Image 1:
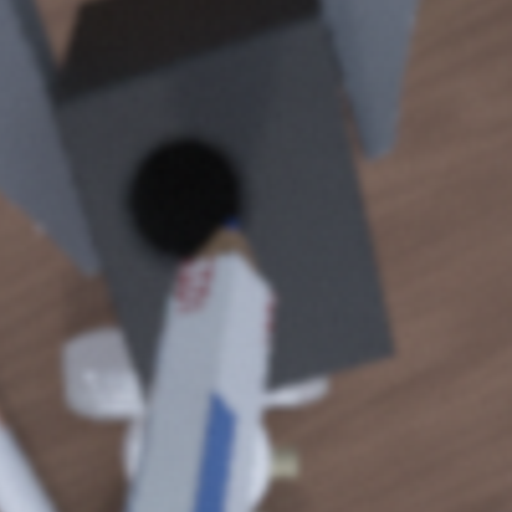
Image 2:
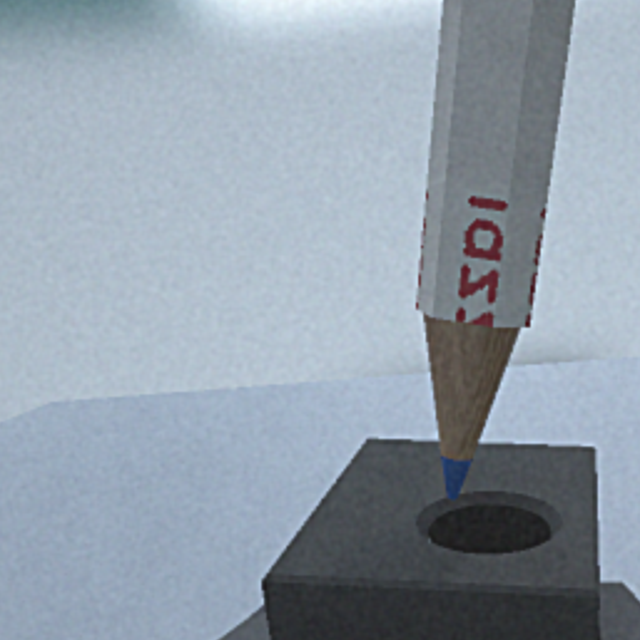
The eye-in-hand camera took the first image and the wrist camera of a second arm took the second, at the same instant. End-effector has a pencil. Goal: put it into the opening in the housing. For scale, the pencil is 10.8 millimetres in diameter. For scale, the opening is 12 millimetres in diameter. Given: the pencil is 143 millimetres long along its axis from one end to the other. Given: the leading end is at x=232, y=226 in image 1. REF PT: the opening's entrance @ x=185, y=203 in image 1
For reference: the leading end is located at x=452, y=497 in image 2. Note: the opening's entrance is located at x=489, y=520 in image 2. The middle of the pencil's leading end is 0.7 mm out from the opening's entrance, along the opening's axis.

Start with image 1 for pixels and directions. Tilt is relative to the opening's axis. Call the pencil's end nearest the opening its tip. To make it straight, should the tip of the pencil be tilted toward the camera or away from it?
The tip should be tilted 8° away from the camera.
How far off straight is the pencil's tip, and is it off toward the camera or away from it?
8°, toward the camera
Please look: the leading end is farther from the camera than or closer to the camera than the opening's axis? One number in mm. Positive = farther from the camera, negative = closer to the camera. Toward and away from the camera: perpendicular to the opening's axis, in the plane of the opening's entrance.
2.3
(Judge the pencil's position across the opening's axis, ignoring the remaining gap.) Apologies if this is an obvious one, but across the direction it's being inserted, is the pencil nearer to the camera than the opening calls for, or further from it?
further
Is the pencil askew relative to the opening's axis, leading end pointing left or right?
Right
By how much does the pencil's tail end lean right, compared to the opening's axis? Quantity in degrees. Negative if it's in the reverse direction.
-5
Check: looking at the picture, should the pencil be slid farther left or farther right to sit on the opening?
Farther left
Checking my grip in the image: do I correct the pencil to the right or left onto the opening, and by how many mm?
Left, 4.9 mm
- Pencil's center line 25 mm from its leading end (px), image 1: x=214, y=340
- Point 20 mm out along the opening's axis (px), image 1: x=184, y=263
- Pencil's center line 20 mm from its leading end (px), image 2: x=475, y=294
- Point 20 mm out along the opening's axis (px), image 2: x=487, y=310
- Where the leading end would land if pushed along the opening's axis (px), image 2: x=452, y=503
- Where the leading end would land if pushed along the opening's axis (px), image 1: x=232, y=224
